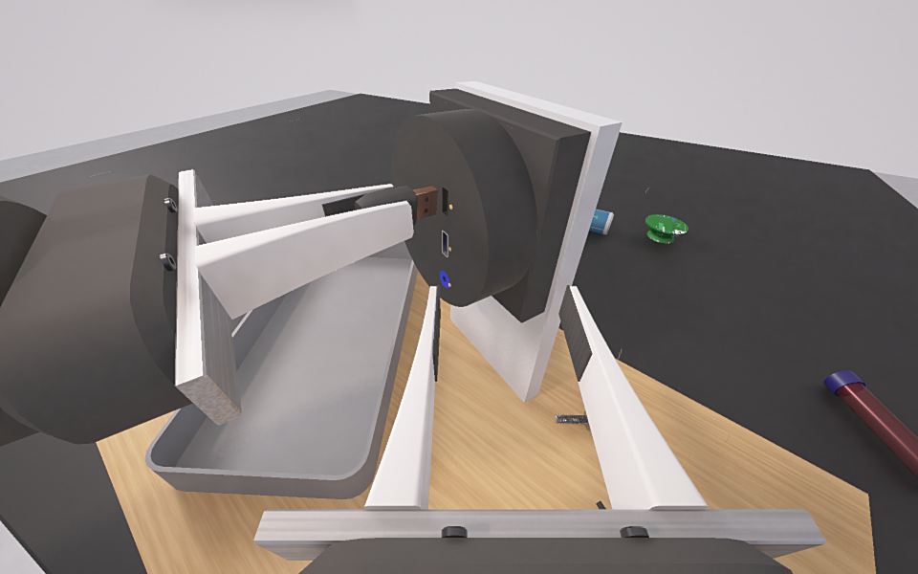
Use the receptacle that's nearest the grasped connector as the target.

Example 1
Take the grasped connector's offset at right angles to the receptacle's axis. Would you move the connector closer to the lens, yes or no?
No

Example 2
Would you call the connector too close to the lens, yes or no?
Yes

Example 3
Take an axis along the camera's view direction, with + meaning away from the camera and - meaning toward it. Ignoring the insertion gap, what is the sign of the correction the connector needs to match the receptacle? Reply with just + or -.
+

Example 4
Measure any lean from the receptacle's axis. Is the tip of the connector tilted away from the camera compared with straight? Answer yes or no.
yes

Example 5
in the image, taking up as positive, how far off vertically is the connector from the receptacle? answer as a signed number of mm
+2 mm

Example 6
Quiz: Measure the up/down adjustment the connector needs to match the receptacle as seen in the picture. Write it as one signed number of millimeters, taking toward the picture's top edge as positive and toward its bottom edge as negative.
-2 mm

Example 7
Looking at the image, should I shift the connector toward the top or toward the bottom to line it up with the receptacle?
Shift it toward the bottom of the image.
